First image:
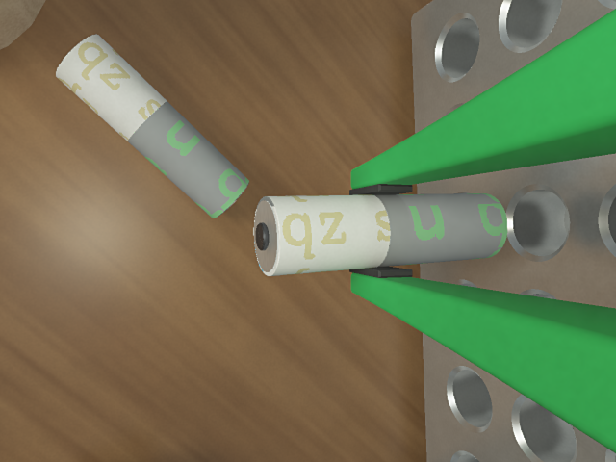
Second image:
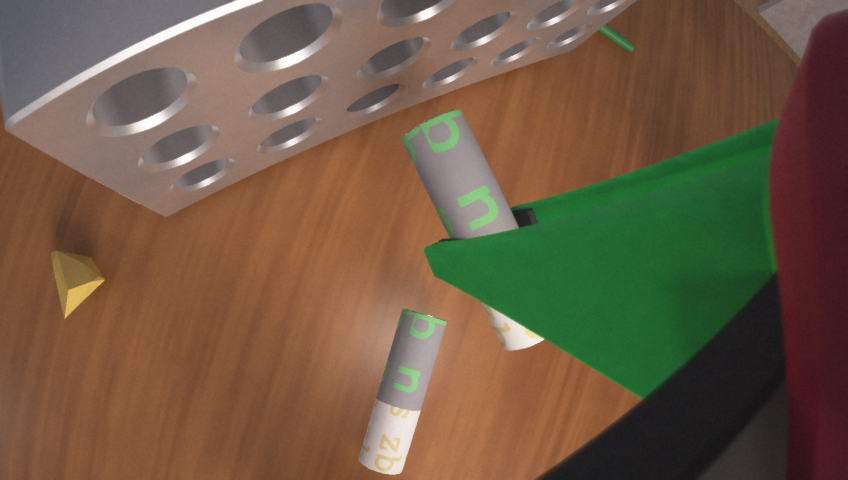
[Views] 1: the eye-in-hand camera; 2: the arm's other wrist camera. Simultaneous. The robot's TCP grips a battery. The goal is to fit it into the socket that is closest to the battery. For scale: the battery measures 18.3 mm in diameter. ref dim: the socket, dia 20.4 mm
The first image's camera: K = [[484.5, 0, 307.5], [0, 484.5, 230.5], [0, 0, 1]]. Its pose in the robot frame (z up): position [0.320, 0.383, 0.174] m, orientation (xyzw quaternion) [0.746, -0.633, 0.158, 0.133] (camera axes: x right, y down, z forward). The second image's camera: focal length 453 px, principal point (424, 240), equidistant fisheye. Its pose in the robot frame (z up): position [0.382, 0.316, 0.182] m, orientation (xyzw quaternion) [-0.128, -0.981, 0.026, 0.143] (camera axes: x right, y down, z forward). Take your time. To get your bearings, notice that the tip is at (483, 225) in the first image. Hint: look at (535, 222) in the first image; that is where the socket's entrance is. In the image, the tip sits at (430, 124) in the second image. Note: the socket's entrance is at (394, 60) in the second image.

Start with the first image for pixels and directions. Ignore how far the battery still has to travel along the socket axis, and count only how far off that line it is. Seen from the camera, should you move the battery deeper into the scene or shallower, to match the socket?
Deeper
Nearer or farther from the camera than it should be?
nearer
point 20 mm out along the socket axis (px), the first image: (484, 225)
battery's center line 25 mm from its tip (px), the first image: (410, 229)
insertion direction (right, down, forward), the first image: [0.91, -0.04, 0.40]
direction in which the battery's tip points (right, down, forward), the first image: [0.91, -0.04, 0.40]
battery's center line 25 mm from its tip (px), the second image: (471, 206)
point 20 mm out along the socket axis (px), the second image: (425, 120)
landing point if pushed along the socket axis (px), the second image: (395, 57)
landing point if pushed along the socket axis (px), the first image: (540, 222)
